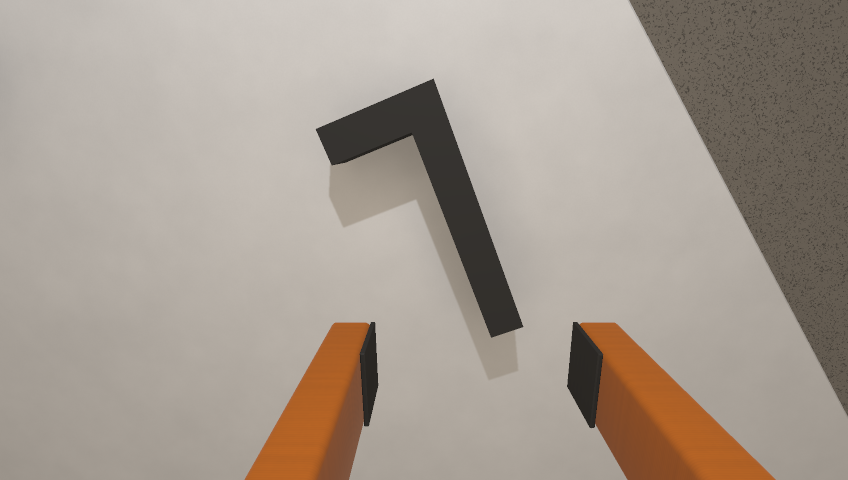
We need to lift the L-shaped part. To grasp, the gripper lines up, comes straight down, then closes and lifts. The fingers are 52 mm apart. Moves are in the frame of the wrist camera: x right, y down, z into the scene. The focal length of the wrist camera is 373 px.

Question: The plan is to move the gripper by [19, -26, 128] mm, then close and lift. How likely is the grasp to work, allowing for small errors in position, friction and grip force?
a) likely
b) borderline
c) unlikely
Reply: a
